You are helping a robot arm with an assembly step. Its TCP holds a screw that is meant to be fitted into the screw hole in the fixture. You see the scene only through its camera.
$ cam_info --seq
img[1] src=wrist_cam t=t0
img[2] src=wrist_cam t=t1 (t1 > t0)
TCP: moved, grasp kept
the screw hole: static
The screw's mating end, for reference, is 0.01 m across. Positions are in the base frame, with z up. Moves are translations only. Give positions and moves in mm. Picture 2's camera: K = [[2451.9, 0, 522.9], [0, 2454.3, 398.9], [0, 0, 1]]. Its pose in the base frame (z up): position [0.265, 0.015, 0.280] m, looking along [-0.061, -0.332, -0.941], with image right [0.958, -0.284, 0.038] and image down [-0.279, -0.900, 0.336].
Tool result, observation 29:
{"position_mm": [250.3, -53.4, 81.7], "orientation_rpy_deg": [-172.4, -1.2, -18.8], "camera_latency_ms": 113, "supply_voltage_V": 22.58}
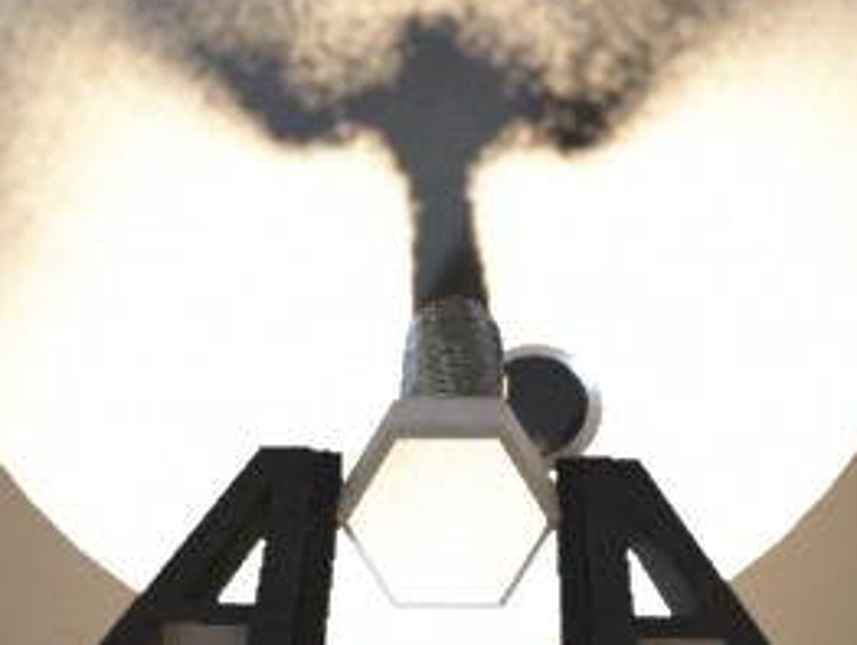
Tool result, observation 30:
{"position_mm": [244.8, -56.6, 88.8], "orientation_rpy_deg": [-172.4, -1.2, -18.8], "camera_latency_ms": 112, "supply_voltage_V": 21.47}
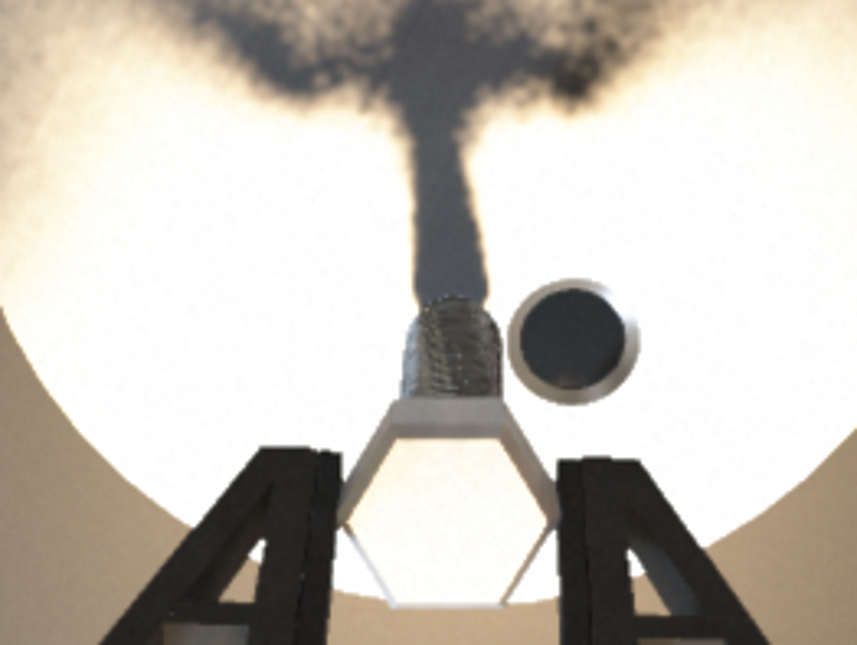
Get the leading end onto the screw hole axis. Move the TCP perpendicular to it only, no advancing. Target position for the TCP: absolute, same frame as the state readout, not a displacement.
[255.9, -62.6, 88.8]
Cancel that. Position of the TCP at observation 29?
[250.3, -53.4, 81.7]
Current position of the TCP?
[244.8, -56.6, 88.8]
